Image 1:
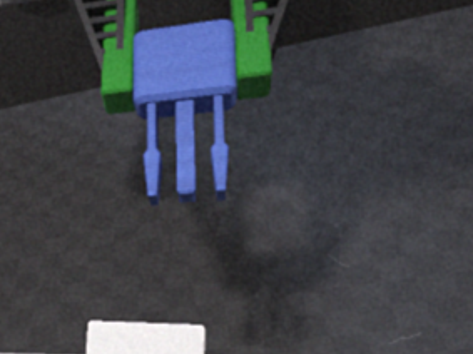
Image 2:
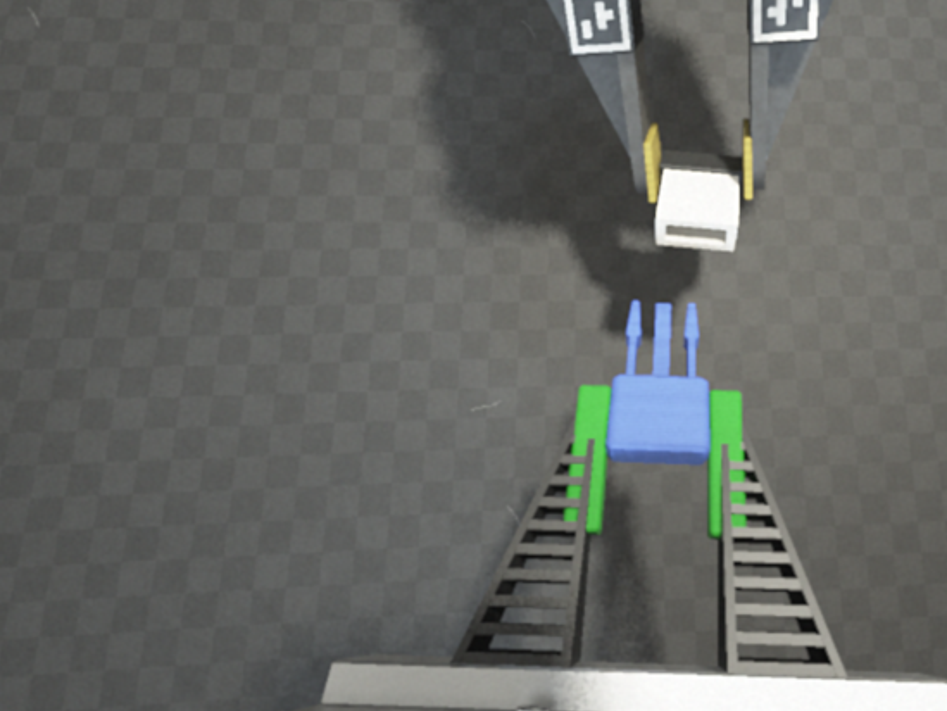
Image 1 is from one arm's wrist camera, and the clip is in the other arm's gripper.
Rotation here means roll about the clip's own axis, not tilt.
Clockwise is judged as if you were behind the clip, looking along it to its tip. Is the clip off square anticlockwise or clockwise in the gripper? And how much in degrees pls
0 degrees
